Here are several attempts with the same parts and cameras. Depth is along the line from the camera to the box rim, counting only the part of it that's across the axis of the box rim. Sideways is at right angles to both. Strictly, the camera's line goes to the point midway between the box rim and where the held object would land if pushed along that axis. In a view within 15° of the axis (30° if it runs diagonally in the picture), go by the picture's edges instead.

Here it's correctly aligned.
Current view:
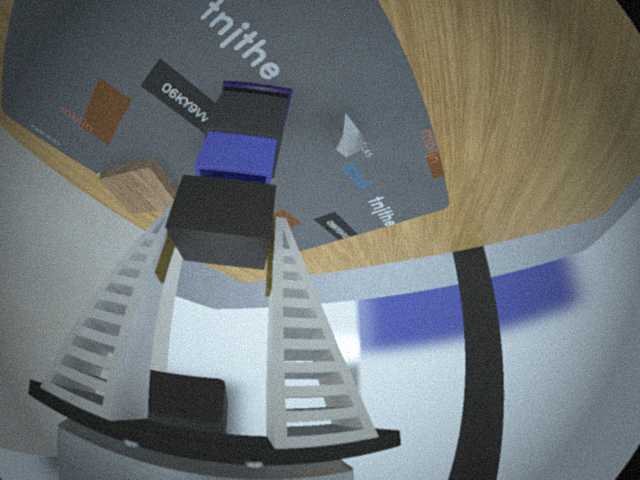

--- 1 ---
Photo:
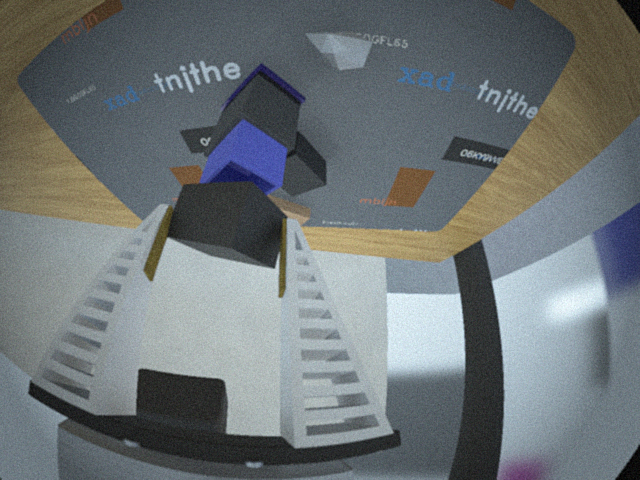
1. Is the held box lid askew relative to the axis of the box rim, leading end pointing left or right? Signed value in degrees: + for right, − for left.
+5.5
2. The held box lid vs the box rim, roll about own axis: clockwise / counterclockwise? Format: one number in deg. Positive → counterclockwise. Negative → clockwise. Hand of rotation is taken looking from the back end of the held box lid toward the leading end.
-25.5
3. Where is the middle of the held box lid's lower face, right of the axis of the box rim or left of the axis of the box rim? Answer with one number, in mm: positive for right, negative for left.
+0.9
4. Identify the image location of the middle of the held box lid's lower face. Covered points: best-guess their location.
x=235, y=199
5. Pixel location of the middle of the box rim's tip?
x=236, y=188
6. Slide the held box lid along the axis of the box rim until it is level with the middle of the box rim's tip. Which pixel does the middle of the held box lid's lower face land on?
x=238, y=186
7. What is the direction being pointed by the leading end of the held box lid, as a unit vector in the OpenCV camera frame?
[0.21, -0.94, 0.25]

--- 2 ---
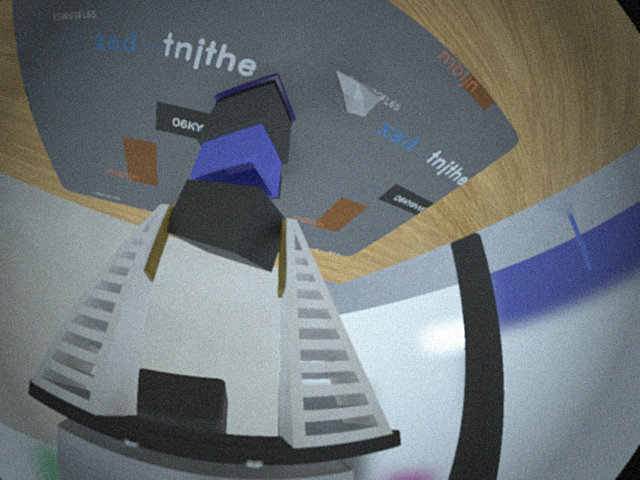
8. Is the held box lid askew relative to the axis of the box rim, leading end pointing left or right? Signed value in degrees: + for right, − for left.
+10.8
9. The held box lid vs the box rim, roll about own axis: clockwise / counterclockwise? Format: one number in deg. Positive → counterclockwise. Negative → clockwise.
-2.7
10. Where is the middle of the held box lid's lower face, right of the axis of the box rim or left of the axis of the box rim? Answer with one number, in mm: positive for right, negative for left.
+3.4
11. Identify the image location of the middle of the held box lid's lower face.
x=238, y=200
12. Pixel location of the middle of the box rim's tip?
x=234, y=186
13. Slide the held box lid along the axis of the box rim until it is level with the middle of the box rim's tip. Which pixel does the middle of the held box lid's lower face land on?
x=241, y=185
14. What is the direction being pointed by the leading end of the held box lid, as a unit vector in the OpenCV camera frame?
[0.29, -0.93, 0.25]

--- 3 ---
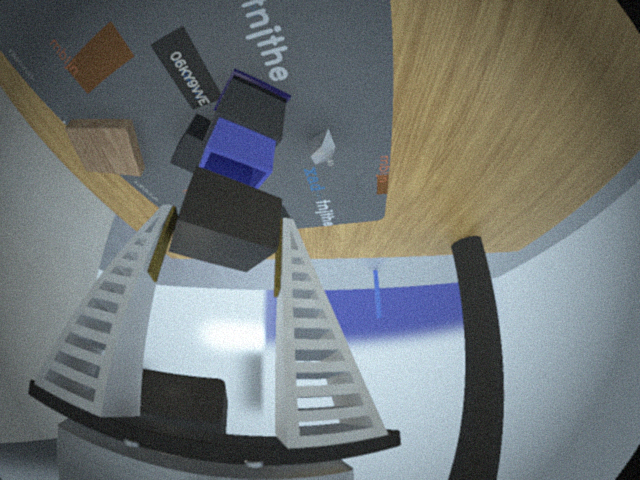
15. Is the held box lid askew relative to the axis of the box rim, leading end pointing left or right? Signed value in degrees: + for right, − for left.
+1.5
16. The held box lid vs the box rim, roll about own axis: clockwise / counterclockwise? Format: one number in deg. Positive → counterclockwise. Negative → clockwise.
-0.6
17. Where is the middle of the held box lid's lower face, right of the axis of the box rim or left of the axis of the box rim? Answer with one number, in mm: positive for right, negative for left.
+1.0
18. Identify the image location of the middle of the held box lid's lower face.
x=227, y=201
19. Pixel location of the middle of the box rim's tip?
x=231, y=175
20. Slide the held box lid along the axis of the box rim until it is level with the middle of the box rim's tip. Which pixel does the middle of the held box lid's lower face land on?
x=234, y=168
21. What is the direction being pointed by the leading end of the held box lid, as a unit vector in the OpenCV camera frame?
[0.00, -0.89, 0.46]

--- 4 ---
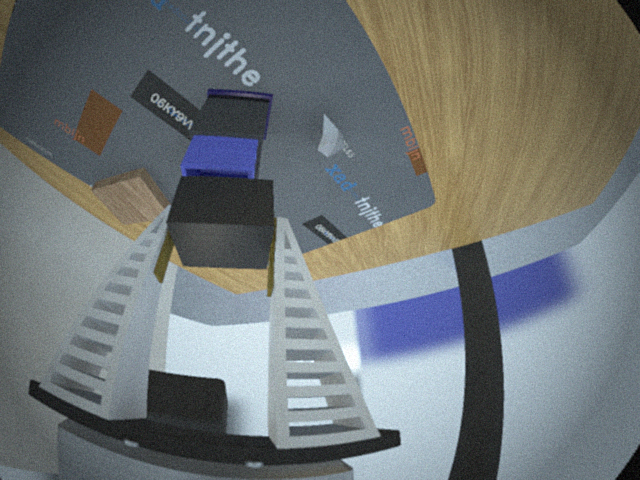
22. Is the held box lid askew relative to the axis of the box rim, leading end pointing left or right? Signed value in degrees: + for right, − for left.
-1.8
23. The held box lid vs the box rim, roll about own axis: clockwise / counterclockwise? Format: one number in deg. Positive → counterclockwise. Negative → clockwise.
0.0
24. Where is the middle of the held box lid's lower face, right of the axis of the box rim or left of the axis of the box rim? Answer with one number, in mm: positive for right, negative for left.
+6.5
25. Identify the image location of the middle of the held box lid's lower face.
x=227, y=203
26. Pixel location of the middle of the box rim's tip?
x=217, y=187
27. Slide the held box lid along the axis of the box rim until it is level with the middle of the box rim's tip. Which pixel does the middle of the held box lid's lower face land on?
x=230, y=185
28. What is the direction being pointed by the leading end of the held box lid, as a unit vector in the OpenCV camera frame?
[-0.11, -0.82, 0.56]
